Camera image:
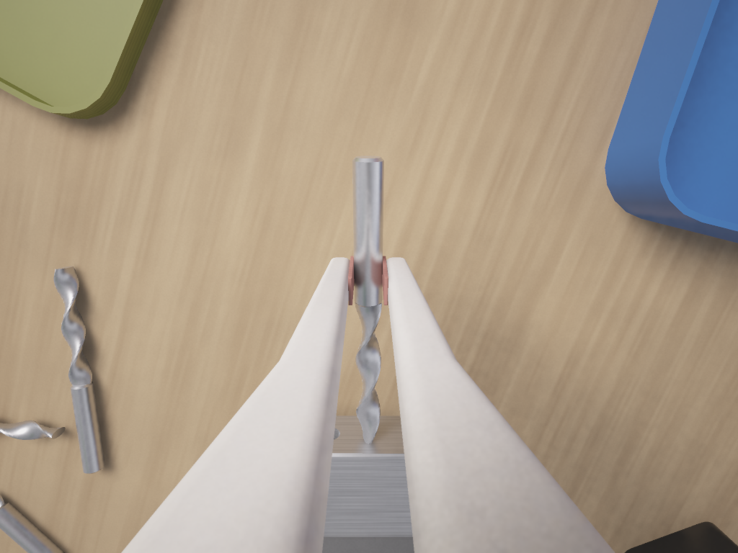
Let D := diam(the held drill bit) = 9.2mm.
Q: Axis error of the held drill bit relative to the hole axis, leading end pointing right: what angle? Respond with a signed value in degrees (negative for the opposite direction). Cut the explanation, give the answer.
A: 1
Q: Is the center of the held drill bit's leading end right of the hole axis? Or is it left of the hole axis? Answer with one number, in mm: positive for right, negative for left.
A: 15.6
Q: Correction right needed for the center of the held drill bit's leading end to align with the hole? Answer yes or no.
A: No
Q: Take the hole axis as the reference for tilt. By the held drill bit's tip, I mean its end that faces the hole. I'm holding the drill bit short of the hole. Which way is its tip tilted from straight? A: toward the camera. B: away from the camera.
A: B
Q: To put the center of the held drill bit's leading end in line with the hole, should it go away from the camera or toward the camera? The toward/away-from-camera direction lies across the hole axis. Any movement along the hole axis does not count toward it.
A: Away
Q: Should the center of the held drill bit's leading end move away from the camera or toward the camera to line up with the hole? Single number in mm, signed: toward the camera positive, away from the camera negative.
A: -3.4
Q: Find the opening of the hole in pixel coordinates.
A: (327, 433)
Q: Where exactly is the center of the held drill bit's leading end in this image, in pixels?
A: (368, 435)
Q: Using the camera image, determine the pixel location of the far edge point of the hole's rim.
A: (328, 427)
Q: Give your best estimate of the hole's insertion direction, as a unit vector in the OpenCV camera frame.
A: [0.00, 0.98, 0.18]
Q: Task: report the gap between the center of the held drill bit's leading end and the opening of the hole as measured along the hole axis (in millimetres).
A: 1.1 mm
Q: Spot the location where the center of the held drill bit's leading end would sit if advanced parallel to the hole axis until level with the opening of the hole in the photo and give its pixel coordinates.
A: (368, 437)
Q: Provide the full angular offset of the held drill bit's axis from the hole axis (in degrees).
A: 12°
